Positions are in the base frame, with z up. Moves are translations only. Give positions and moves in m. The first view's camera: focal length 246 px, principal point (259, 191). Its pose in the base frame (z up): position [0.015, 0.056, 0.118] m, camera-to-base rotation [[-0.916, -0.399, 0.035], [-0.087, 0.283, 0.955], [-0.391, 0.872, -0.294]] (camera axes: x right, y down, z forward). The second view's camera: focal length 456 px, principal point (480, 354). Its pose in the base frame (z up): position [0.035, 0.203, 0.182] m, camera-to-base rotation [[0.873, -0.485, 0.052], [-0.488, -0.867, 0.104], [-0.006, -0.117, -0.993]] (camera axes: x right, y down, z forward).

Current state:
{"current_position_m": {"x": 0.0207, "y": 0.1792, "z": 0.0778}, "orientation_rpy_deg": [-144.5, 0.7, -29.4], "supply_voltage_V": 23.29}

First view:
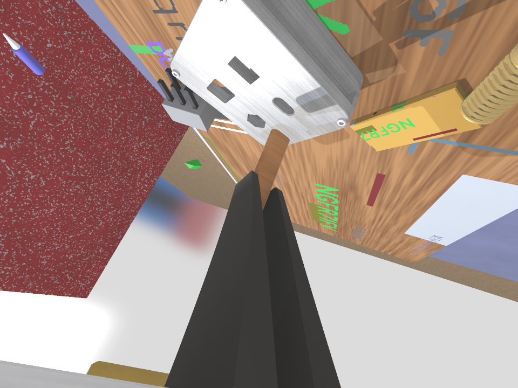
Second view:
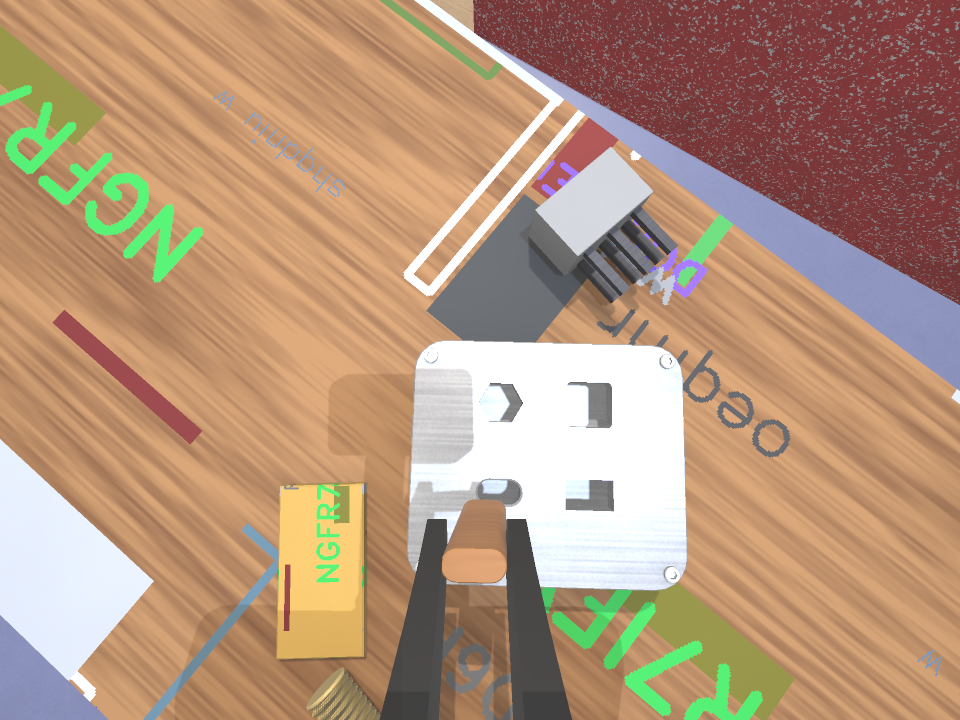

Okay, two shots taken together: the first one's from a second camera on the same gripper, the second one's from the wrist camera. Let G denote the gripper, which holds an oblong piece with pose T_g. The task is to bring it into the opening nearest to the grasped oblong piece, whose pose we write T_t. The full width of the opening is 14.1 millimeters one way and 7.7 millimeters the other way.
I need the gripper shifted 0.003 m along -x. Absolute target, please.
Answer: {"x": 0.0177, "y": 0.1792, "z": 0.0778}

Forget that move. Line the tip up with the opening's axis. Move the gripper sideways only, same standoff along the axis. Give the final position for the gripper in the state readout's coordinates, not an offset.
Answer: {"x": 0.0259, "y": 0.1785, "z": 0.0778}
